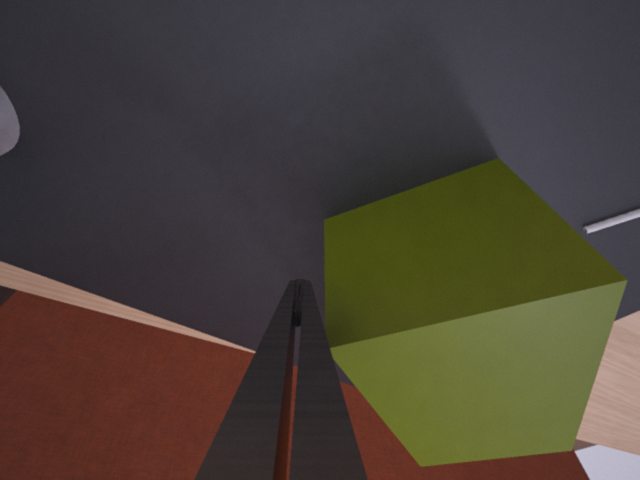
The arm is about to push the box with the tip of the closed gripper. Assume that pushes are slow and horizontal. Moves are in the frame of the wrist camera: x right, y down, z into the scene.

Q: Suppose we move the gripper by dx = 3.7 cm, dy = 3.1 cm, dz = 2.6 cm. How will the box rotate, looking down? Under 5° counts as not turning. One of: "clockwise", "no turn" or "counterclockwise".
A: no turn

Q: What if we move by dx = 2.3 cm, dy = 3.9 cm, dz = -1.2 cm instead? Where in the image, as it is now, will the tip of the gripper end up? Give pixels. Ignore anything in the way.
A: (357, 392)

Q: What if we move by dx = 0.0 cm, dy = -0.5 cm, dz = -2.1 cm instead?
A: (297, 282)

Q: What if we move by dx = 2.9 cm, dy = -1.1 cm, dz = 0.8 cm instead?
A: (365, 260)

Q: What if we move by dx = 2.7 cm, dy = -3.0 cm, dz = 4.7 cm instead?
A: (351, 223)

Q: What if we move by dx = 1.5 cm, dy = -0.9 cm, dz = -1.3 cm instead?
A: (338, 269)

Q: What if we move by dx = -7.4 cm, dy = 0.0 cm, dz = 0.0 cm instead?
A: (128, 286)

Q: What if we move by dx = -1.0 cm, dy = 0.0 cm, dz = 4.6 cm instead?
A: (288, 274)

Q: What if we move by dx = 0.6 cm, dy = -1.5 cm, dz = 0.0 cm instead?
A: (315, 252)
